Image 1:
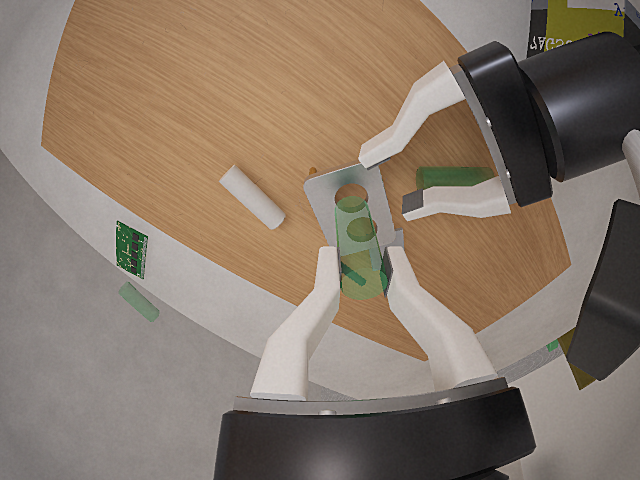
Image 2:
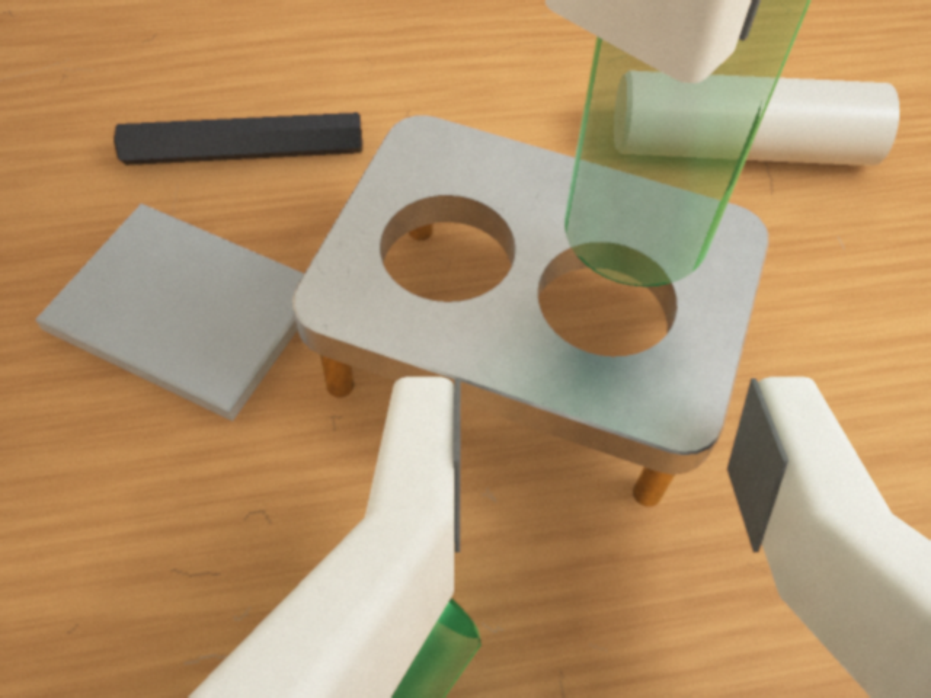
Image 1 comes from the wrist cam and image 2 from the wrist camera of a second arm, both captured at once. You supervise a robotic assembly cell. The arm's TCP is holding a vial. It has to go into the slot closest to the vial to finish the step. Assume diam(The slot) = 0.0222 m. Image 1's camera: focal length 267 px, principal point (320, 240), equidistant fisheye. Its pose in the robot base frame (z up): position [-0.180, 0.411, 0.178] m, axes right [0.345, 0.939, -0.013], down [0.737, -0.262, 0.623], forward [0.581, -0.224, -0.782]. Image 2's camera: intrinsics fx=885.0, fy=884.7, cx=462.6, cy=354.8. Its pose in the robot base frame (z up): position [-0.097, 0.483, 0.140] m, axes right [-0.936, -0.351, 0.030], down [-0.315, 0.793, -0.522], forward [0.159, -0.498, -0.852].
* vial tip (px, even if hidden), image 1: (351, 210)
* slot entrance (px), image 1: (351, 198)
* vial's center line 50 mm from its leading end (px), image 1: (361, 269)
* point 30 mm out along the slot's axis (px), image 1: (356, 225)
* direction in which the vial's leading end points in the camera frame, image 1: [0.00, -0.63, 0.78]
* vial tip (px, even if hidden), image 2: (636, 231)
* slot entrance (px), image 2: (607, 296)
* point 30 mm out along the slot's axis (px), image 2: (646, 162)
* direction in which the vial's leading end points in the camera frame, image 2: [-0.02, 0.52, 0.86]
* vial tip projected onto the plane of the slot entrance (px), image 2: (616, 294)
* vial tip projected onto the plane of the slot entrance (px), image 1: (349, 197)
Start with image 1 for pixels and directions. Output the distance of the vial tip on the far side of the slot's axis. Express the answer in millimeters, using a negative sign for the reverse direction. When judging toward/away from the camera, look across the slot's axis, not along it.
-1
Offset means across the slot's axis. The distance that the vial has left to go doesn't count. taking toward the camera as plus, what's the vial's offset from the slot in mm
+1 mm
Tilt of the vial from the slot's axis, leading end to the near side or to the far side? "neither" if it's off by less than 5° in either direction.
neither
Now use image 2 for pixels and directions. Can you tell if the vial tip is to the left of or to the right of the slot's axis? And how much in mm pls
right, 1 mm
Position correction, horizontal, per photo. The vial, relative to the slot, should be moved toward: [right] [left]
Left
